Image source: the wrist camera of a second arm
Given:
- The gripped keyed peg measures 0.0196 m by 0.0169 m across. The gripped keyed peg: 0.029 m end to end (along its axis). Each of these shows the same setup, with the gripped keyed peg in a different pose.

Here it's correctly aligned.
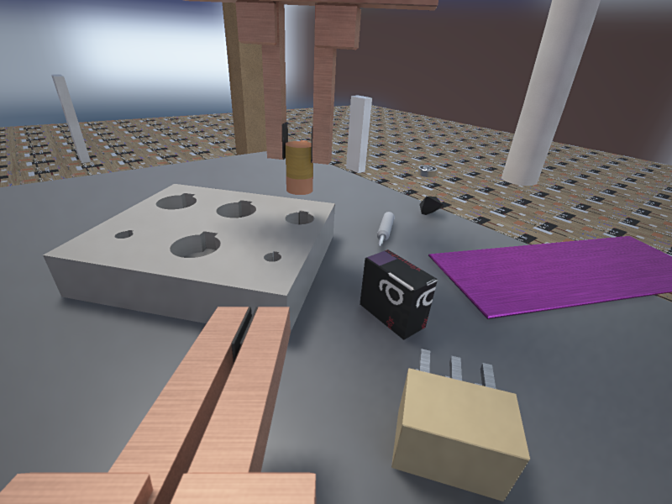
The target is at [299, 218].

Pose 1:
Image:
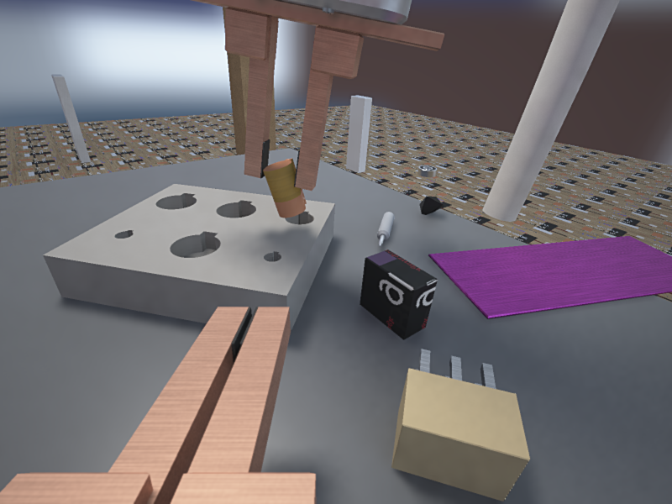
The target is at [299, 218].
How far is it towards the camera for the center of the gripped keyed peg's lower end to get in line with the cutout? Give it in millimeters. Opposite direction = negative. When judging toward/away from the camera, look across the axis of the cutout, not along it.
-17.8

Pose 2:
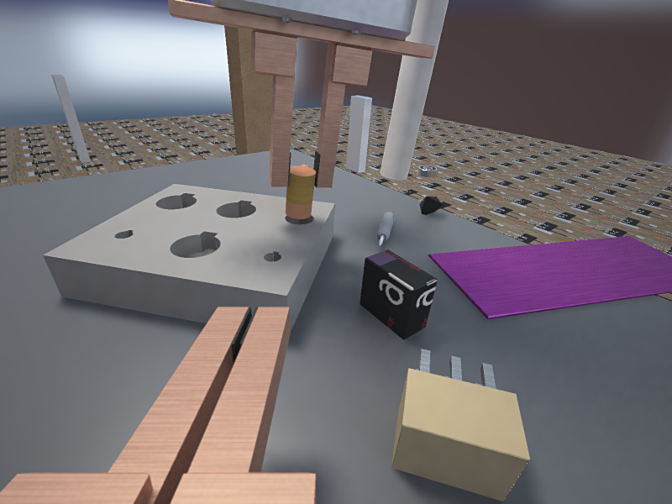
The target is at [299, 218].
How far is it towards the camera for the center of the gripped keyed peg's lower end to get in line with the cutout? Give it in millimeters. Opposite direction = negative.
-3.1

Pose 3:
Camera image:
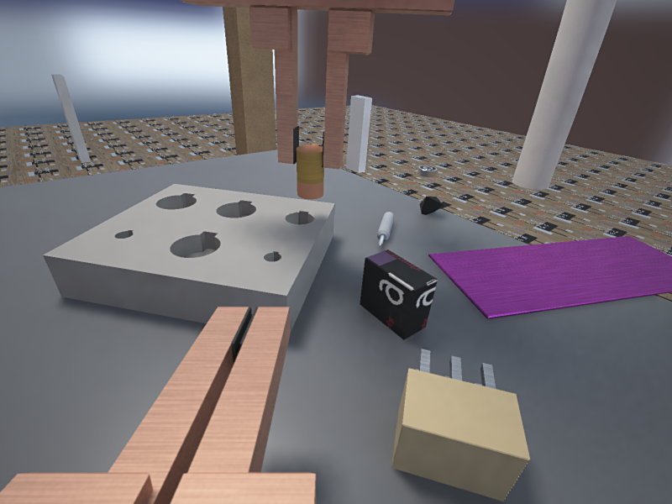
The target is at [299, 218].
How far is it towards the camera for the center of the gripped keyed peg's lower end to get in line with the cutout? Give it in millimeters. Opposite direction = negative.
-1.5

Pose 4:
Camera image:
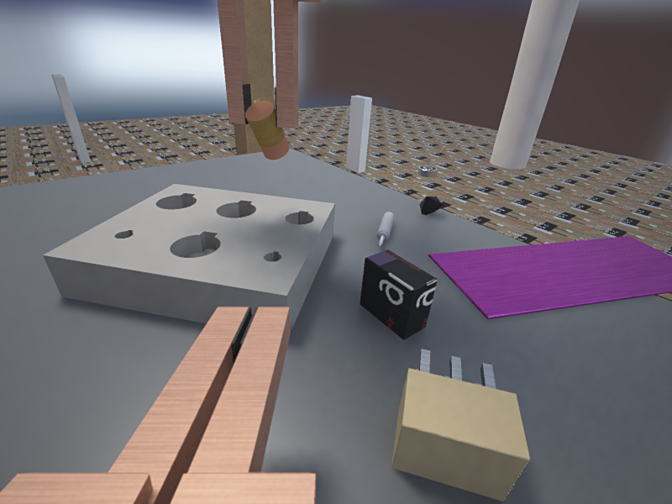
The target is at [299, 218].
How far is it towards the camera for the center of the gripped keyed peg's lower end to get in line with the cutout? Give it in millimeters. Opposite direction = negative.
10.7

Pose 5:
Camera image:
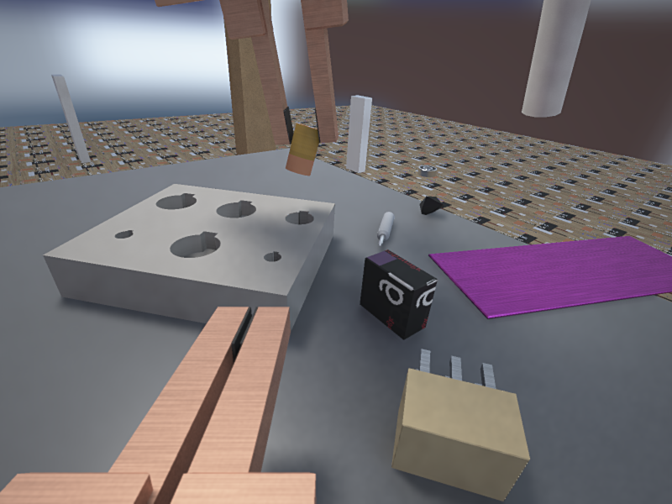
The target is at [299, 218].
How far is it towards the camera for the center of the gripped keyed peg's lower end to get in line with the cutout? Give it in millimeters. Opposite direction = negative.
11.1

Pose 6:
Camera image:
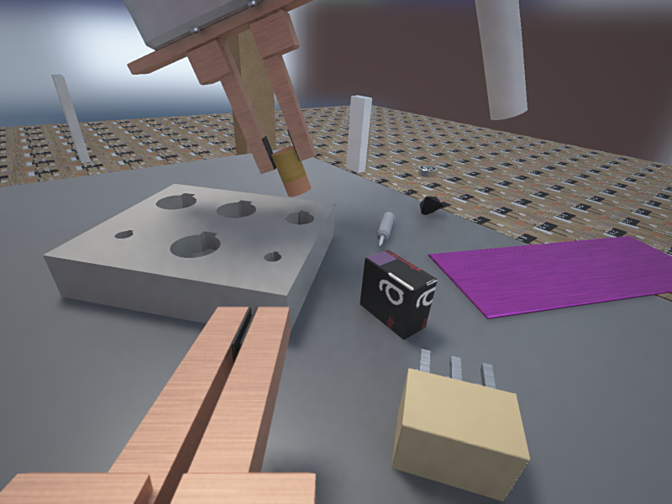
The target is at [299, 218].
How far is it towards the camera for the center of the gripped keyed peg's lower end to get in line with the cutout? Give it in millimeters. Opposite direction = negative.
13.2

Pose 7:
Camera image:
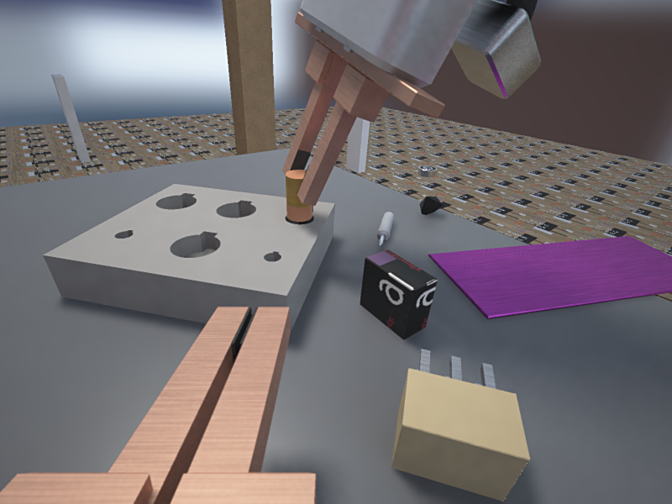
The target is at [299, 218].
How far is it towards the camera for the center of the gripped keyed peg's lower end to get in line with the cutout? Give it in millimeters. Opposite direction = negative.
-0.3
